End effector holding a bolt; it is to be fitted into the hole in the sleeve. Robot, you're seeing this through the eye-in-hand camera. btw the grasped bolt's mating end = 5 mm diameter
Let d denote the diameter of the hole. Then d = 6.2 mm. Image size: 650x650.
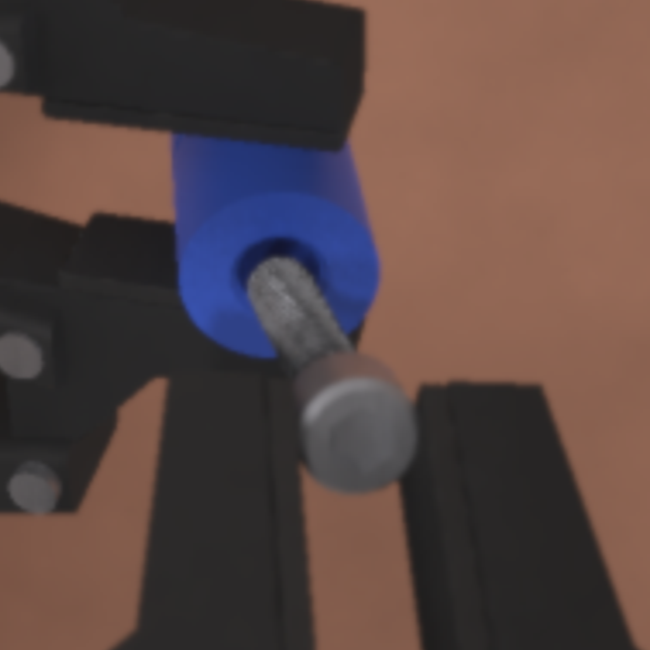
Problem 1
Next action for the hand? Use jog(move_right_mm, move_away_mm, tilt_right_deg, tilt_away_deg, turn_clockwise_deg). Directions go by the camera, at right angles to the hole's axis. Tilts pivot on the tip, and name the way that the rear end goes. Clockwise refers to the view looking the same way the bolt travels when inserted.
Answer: jog(0.1, -0.3, -8, 12, 0)
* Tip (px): (279, 286)
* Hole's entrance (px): (279, 277)
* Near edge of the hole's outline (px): (274, 243)
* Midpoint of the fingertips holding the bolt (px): (345, 421)
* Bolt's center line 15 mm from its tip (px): (327, 376)
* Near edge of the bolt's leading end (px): (273, 257)
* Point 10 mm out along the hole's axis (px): (292, 363)
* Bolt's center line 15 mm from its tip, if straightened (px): (300, 422)
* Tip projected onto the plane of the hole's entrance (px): (278, 280)
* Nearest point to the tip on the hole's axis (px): (280, 283)
